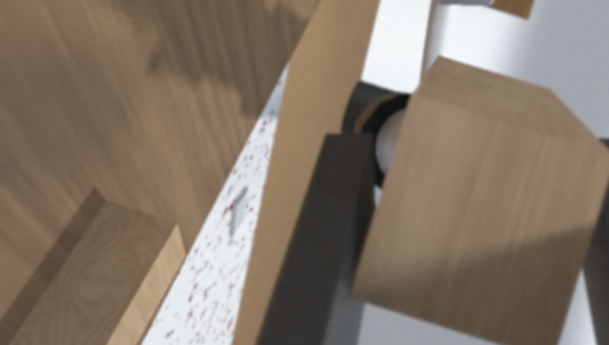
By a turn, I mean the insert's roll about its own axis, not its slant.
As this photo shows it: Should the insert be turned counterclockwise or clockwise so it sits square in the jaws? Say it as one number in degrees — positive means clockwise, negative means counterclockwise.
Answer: -16
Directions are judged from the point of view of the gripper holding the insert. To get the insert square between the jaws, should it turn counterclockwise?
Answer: Yes
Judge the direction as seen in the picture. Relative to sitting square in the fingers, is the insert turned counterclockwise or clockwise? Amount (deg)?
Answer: 16 degrees clockwise
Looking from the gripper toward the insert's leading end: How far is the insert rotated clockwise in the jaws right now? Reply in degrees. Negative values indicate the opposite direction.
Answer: 16
